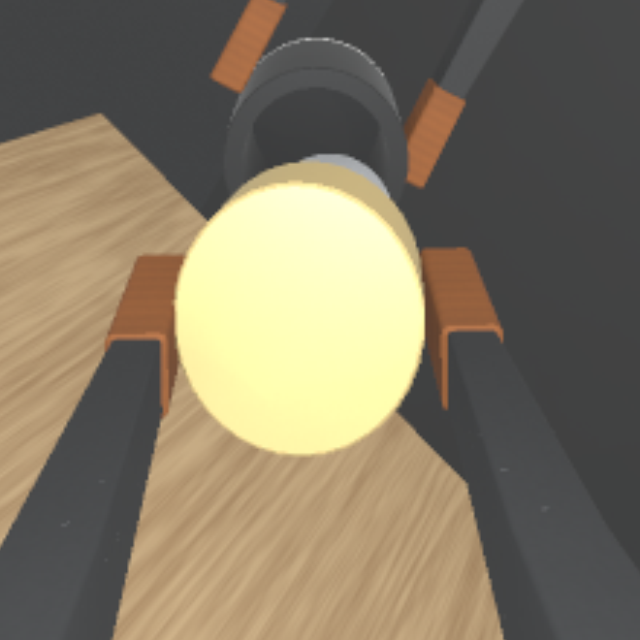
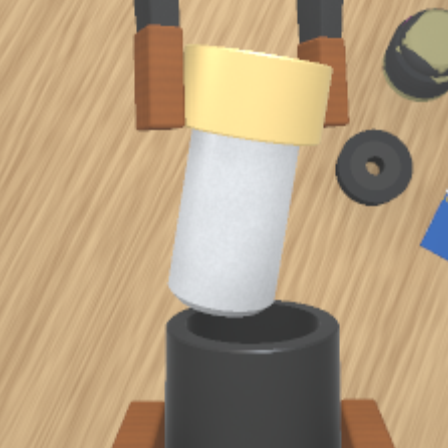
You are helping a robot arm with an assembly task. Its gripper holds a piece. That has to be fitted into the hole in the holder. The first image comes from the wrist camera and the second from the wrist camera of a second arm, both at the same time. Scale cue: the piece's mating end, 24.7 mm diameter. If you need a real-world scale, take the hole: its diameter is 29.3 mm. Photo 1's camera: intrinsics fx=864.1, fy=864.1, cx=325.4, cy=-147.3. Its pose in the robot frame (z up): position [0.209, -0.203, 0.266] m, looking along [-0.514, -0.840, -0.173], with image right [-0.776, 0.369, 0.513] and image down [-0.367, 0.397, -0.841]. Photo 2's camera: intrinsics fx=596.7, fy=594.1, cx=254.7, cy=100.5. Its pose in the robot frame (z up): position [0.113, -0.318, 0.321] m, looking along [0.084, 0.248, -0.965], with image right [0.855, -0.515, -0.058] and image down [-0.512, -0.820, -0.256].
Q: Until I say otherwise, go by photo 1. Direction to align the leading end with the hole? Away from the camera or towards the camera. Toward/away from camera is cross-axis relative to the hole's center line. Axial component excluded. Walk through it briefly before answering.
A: Photo 1: leading end at (331, 217), hole at (315, 160)
Photo 2: leading end at (220, 297), hole at (252, 321)
Let g be the gap along the axis, d the offset away from photo 1's camera, and s the offset to the right in photo 1
s ≈ 2.9 mm
In photo 1 it looks 10.6 mm out along the axis: 0.32 g + 0.95 d - 0.02 s = 10.6
In photo 2 it looks 5.1 mm out along the axis: 0.96 g + 0.25 d - 0.13 s = 5.1
Solving: g = 3.1 mm, d = 10.2 mm
=> Towards
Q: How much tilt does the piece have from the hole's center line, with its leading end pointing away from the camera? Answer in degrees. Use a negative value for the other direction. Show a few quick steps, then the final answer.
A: If it were straight, the piece would be seen about 22° from end-on
It's seen about 13° from end-on
Its back end leans 22 - 13 = 9° towards the camera, so its leading end points away from the camera
=> 9
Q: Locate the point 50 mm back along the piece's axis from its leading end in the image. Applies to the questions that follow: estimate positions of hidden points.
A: (302, 300)
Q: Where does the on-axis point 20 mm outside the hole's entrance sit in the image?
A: (315, 199)
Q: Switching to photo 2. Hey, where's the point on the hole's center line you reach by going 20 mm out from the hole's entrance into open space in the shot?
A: (252, 228)
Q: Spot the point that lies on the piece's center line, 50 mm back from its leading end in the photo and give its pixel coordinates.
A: (254, 84)
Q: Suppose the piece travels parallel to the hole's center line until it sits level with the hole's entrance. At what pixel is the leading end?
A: (220, 311)
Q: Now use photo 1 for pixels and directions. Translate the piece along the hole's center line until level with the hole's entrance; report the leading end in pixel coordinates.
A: (331, 211)
